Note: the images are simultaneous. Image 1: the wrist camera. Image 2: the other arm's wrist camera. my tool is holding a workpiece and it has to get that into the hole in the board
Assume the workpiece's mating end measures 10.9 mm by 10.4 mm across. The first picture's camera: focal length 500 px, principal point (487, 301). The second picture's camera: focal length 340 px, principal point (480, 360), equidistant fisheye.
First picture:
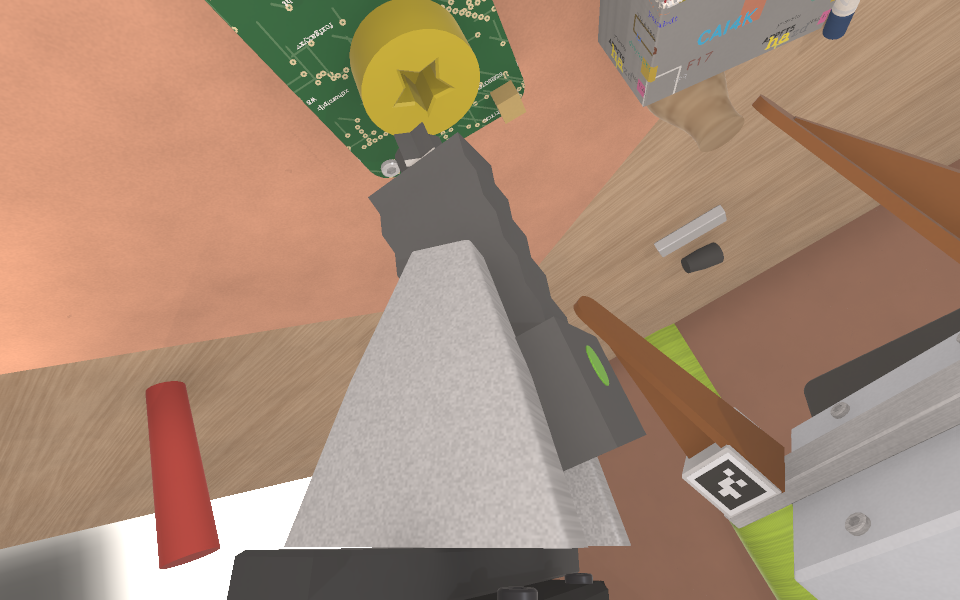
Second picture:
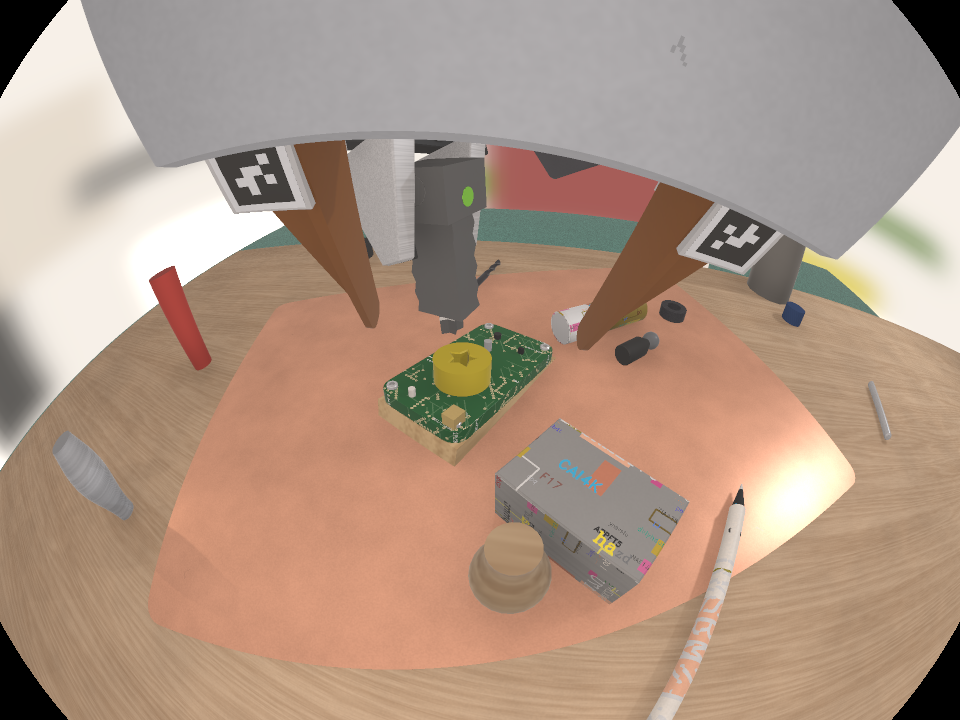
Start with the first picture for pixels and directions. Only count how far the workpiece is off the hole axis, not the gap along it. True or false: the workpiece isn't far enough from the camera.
False

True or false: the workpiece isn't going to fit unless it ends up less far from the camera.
True

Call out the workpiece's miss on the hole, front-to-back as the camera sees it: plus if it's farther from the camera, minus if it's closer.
+1.1 mm

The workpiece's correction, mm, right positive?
6.4 mm

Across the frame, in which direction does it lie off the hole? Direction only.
left

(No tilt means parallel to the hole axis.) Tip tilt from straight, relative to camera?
7.2° toward the camera.

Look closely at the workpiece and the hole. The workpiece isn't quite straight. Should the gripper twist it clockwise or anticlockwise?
clockwise

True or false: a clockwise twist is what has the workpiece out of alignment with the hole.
False
